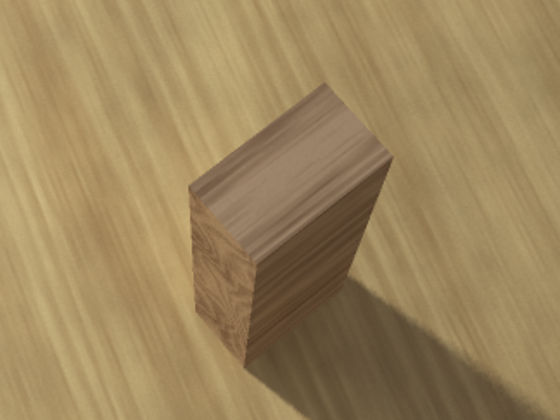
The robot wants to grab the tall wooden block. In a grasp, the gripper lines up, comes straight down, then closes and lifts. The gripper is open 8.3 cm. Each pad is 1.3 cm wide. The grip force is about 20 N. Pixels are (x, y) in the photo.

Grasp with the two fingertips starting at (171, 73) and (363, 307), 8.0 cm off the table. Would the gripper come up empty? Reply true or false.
false
